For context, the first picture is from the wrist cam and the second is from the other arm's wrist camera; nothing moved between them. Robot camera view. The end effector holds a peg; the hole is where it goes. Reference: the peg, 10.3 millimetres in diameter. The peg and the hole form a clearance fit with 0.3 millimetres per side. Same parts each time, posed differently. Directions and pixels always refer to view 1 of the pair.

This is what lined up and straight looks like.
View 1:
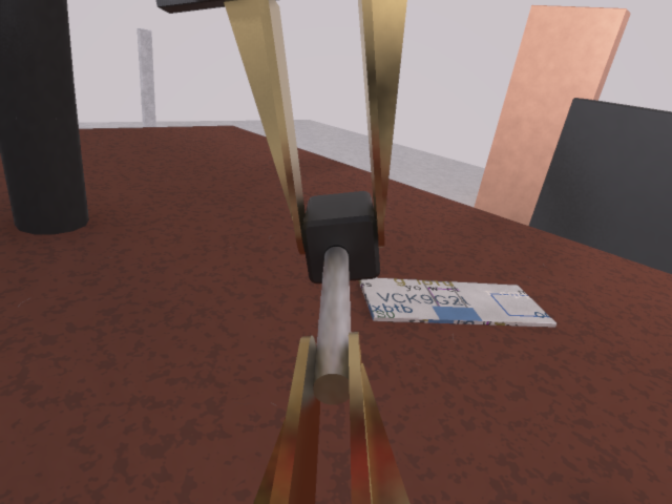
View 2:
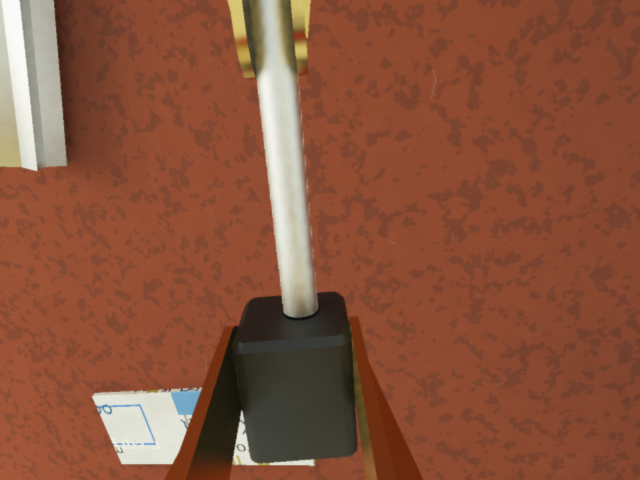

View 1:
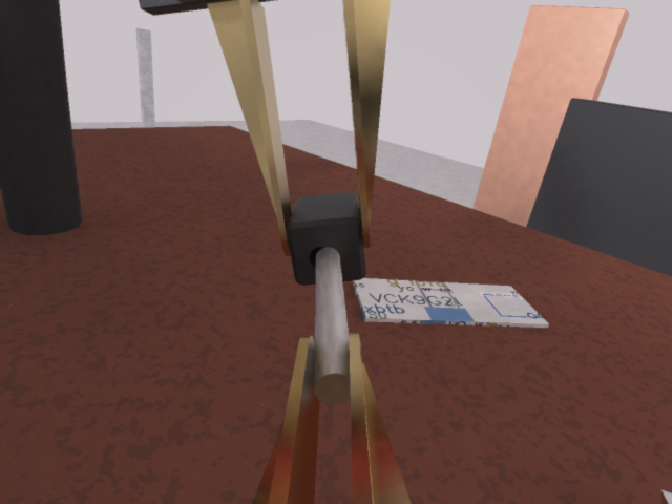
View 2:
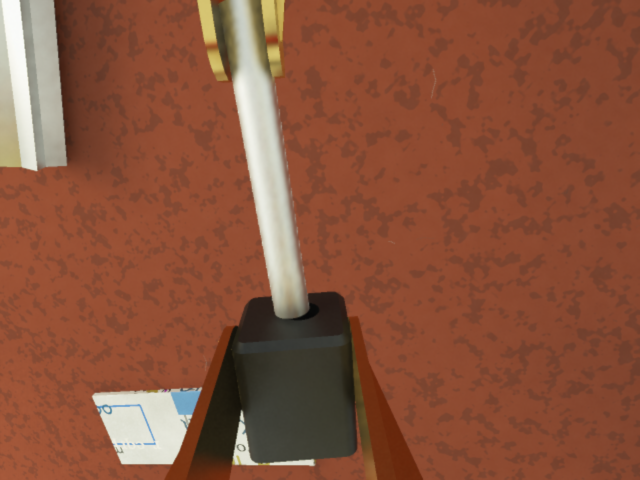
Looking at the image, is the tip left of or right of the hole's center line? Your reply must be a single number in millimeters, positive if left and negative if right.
-2.5

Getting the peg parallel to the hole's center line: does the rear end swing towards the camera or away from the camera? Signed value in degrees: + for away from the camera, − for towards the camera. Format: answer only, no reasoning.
0

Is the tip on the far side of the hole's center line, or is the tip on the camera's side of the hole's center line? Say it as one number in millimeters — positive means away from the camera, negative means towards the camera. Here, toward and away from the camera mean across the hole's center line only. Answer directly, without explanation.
-0.5

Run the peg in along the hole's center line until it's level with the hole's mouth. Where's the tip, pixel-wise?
[327, 257]

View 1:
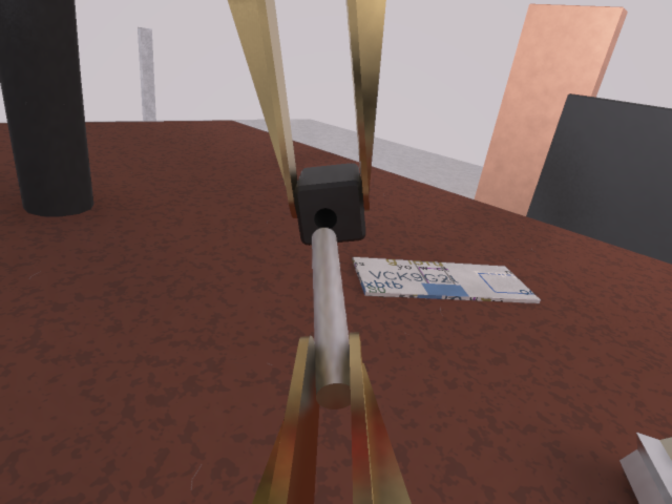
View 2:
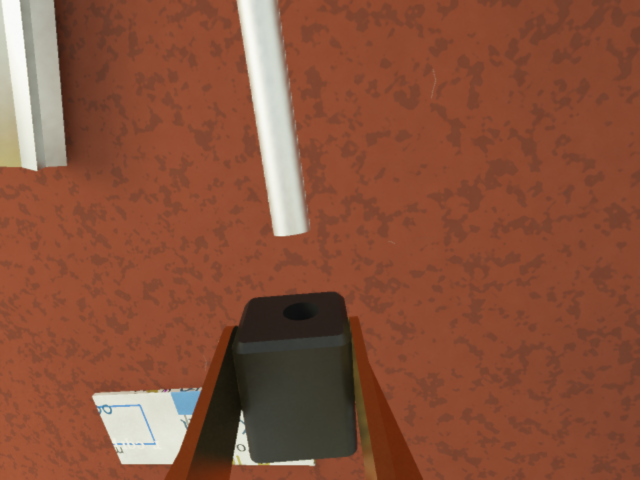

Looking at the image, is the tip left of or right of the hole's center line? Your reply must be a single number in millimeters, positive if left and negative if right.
-0.2

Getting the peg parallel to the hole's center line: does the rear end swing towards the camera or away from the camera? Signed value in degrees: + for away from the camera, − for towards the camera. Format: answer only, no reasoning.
-8

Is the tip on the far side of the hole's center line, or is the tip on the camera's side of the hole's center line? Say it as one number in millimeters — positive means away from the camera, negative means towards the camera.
-0.1

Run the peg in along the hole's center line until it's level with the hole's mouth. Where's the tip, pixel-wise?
[326, 218]
